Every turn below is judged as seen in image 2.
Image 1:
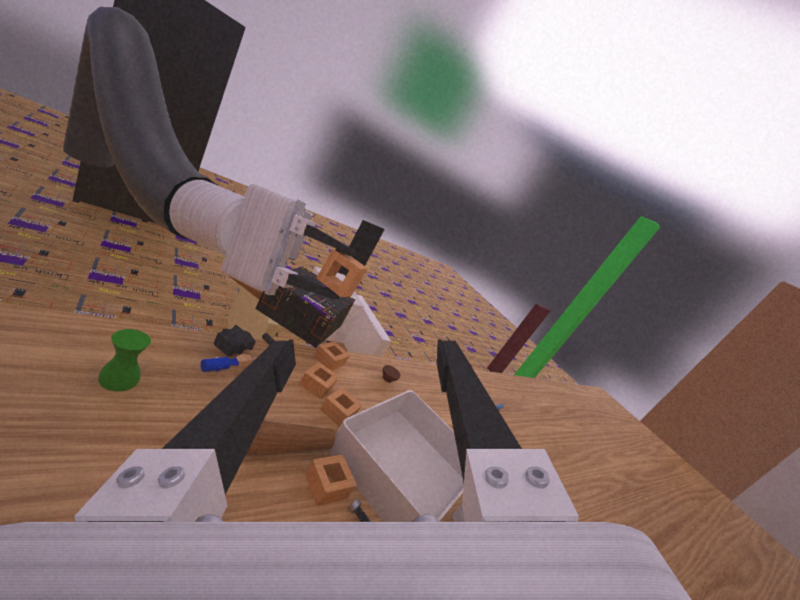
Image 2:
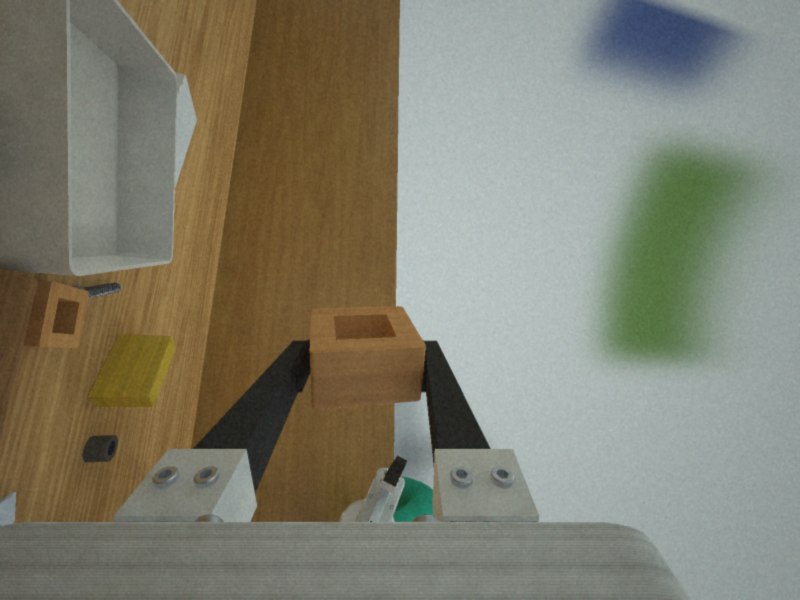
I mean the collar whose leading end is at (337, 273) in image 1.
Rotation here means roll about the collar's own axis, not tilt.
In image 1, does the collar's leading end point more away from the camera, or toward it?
Toward
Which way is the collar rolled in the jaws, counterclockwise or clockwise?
Counterclockwise
